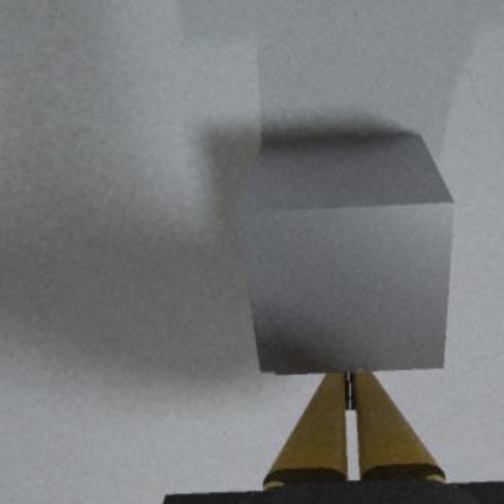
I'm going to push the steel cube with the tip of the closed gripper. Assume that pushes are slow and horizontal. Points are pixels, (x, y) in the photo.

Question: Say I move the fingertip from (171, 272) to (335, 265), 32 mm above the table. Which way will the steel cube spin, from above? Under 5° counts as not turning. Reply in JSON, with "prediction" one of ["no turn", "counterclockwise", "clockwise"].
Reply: {"prediction": "no turn"}

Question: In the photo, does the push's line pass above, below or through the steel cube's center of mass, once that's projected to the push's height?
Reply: Through it

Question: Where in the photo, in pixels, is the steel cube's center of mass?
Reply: (346, 247)

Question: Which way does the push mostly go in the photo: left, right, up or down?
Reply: right
